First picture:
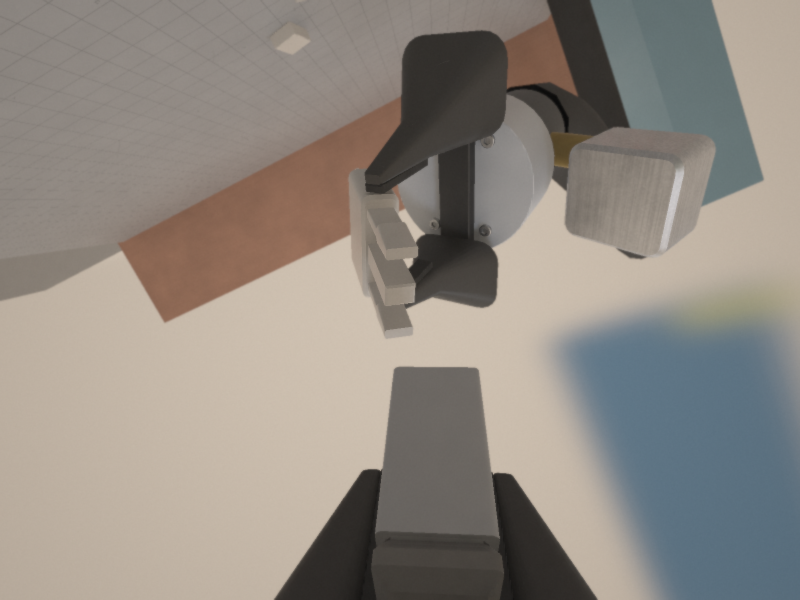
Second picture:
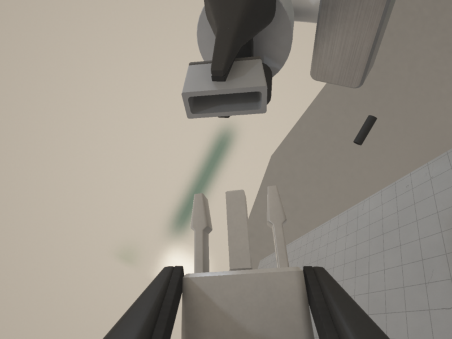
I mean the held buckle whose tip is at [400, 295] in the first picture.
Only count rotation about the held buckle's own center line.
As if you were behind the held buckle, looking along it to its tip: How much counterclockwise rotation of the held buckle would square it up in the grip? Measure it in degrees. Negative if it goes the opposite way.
-6

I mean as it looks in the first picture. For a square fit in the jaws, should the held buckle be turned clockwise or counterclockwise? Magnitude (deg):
counterclockwise, 6°

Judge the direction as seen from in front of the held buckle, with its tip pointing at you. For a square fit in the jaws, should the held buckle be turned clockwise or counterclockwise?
counterclockwise
